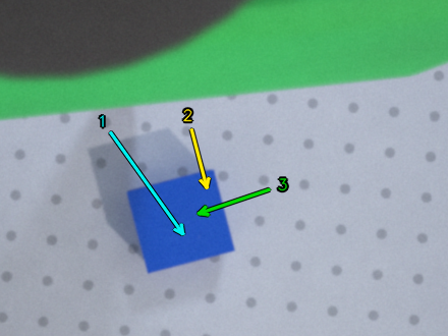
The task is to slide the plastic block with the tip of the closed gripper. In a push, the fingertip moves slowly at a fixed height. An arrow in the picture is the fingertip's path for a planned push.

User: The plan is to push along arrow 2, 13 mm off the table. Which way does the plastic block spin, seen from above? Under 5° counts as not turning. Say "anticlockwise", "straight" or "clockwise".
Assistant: clockwise
